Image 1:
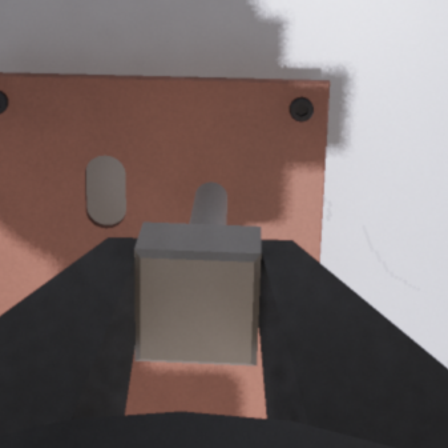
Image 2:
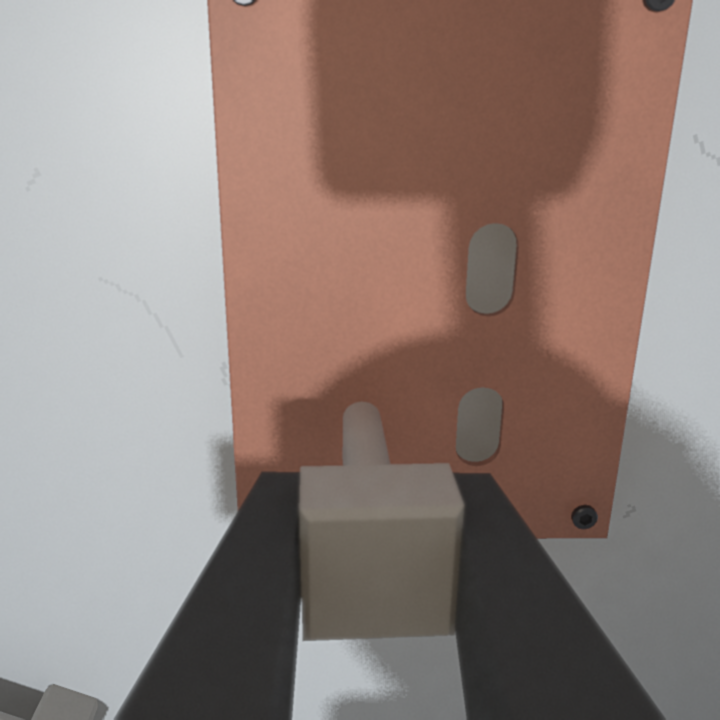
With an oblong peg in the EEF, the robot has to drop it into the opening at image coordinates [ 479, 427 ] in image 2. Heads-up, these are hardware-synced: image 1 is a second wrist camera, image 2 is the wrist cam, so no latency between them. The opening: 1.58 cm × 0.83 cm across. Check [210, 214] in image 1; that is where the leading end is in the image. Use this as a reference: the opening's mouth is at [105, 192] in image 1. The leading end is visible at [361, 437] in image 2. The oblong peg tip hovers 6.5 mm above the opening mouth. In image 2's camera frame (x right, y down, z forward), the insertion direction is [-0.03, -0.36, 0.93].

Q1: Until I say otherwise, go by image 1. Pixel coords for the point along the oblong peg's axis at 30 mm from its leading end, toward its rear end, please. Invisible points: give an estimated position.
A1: [199, 287]

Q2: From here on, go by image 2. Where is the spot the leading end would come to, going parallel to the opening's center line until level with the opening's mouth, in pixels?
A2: [360, 420]

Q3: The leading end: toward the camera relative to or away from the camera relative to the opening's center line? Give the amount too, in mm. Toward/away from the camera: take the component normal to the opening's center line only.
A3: Toward, 6.7 mm

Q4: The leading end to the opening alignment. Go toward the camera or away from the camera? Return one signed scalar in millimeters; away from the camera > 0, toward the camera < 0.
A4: 6.7

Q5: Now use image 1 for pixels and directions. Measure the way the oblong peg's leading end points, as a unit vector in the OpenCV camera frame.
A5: [0.03, -0.26, 0.96]

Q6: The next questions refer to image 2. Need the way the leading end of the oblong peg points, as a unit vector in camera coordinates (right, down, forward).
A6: [-0.06, -0.36, 0.93]

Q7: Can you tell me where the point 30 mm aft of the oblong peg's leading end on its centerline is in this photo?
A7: [376, 542]

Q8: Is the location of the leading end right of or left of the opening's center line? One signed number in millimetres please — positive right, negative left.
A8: -20.6

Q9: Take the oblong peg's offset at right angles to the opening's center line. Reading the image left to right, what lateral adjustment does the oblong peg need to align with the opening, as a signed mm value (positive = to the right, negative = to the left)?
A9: +20.6 mm

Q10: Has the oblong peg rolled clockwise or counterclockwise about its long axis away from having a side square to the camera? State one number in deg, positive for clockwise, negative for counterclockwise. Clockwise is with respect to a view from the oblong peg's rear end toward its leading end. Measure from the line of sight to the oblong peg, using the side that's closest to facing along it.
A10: 8

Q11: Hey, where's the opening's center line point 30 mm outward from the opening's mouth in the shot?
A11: [518, 522]

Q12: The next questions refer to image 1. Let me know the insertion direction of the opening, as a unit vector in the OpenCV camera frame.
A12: [0.00, -0.26, 0.97]

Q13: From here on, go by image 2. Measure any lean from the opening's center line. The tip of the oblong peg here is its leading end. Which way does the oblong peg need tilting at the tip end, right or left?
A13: Right

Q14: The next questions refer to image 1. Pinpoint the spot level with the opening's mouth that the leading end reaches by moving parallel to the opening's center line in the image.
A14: [211, 201]

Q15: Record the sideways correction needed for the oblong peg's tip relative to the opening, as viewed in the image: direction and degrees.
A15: Left, 2°

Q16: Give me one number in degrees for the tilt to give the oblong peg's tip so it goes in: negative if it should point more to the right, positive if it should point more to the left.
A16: +2°
